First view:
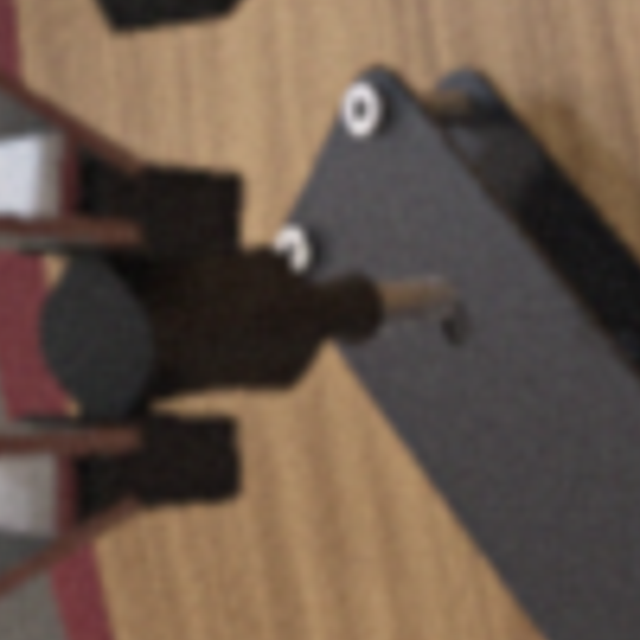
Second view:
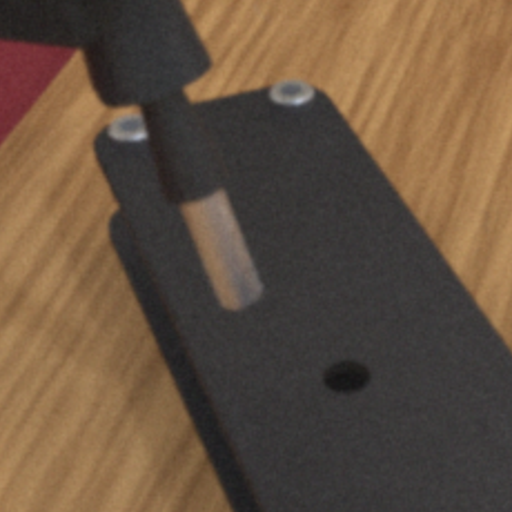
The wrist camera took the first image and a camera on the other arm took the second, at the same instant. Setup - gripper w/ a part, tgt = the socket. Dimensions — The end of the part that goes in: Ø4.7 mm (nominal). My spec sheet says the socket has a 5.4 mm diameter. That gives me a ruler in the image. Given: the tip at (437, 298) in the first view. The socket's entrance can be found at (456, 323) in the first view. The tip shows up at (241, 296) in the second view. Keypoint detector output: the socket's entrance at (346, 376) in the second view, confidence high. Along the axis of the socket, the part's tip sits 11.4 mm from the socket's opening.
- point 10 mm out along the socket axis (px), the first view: (389, 332)
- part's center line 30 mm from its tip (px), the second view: (140, 45)
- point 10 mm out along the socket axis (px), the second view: (342, 308)
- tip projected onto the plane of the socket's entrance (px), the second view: (250, 374)
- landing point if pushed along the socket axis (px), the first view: (515, 289)
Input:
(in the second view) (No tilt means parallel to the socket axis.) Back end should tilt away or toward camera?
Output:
toward
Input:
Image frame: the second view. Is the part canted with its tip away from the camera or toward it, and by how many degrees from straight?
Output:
Tip toward the camera, 7°
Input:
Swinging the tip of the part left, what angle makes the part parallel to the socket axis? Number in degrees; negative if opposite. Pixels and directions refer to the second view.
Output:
13
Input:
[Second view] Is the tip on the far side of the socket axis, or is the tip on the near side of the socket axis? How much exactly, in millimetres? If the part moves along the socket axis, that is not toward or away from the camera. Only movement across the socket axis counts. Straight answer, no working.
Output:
far side, 2 mm
